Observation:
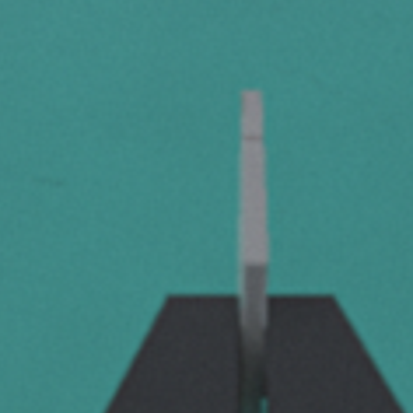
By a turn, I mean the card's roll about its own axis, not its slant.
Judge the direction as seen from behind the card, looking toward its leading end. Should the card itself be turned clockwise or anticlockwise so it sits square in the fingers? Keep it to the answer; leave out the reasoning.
anticlockwise
